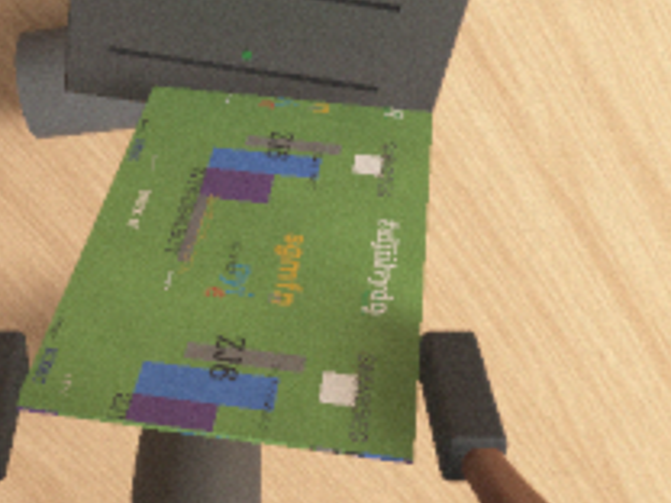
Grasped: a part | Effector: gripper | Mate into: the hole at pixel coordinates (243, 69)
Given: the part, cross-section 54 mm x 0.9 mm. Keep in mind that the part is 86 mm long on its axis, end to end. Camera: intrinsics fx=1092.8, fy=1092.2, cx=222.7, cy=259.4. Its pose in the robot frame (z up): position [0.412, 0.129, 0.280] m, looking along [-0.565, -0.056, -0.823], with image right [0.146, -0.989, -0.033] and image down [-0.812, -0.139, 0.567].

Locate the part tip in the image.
(291,100)

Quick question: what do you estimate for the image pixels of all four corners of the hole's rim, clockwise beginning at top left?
(112,47), (374,86), (372,92), (112,53)

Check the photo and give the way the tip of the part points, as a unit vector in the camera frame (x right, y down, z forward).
[0.17, -0.63, 0.76]

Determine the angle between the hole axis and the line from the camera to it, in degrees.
31

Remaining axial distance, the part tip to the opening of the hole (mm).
9.9 mm

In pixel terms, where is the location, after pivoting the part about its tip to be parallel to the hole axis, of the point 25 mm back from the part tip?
(290,178)

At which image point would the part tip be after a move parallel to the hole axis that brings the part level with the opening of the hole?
(291,73)

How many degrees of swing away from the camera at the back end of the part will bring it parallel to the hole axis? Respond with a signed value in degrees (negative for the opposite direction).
2

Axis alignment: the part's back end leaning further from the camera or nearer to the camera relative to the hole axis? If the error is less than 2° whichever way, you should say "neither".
neither

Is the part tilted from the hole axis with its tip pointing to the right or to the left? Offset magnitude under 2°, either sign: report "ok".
right

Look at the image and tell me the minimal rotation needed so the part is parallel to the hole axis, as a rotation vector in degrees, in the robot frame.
[7, -1, 1]

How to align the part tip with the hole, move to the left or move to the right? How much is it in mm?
9.5 mm left

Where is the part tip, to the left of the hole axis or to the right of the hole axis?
right

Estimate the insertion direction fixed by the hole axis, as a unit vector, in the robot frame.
[0.12, 0.00, -0.99]

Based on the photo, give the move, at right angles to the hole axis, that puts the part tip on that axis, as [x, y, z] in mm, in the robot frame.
[-0.8, 9.5, -0.1]

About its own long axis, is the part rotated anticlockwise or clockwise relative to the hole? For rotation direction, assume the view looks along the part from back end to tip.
anticlockwise

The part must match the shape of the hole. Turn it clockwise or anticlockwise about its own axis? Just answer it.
clockwise

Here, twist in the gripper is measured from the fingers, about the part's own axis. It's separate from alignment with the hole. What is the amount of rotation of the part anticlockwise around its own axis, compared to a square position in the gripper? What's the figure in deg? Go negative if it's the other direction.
0
